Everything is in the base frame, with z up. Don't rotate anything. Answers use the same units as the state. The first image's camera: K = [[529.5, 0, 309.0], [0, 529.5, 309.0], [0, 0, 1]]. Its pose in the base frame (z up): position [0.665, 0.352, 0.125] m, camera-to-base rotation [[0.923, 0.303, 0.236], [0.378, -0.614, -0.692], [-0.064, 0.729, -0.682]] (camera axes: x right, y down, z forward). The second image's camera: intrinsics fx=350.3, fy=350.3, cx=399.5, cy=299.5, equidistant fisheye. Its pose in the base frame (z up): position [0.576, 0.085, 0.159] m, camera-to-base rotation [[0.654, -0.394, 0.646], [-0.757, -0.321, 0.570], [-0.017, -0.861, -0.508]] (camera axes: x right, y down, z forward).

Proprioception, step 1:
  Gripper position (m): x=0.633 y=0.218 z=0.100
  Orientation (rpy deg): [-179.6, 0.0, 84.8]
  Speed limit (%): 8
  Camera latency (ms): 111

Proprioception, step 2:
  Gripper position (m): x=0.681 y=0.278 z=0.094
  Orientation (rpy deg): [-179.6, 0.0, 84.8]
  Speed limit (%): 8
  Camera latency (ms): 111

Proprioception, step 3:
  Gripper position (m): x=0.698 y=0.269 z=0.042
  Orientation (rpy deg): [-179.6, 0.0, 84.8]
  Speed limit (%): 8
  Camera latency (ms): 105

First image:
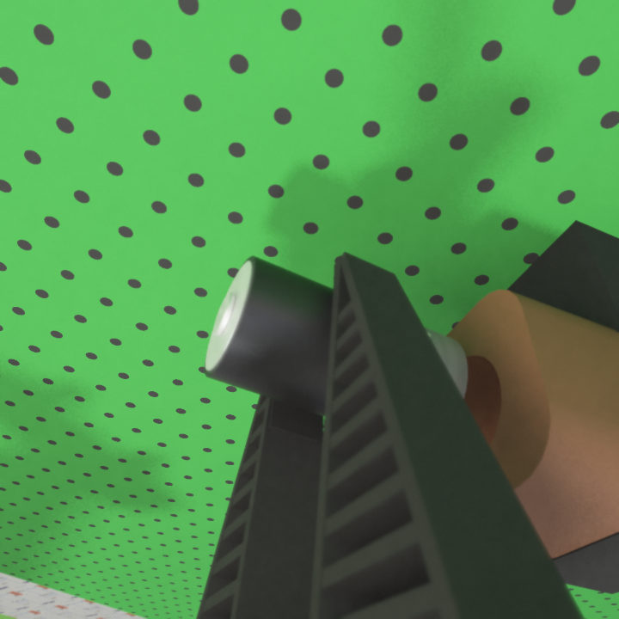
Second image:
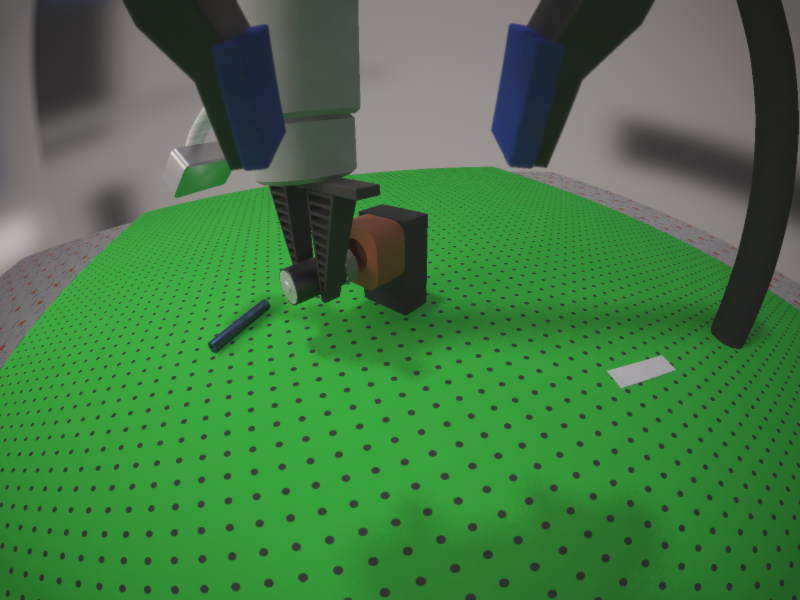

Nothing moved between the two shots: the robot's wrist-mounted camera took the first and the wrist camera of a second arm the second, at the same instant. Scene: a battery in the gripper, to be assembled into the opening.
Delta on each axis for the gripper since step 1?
x=0.065 y=0.051 z=-0.058
